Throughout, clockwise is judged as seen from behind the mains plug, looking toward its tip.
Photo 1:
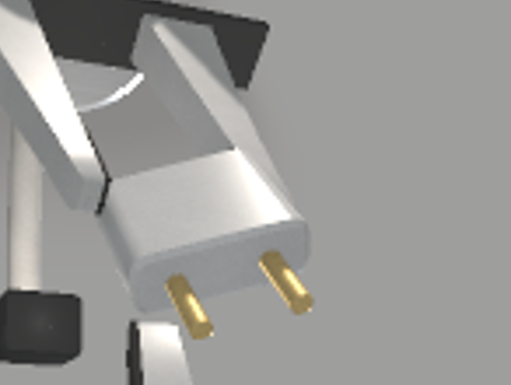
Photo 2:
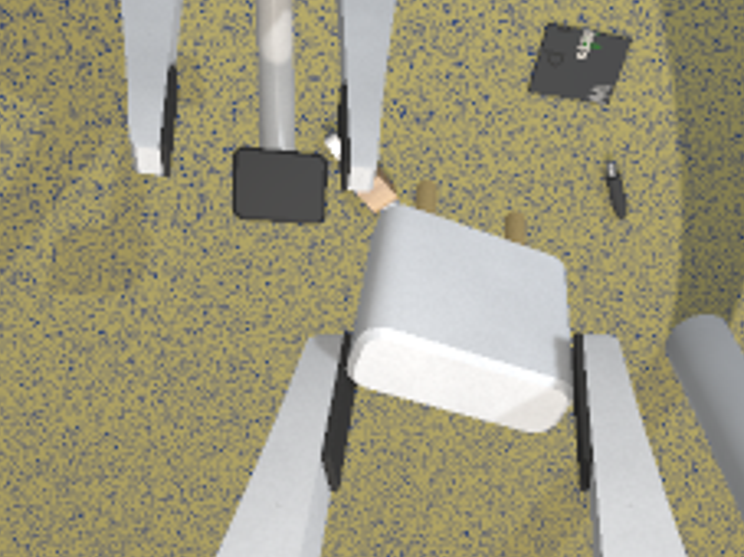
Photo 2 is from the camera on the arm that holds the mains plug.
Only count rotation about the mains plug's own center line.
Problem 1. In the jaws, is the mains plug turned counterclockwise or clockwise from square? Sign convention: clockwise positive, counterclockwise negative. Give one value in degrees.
23
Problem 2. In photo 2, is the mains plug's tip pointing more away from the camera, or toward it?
away
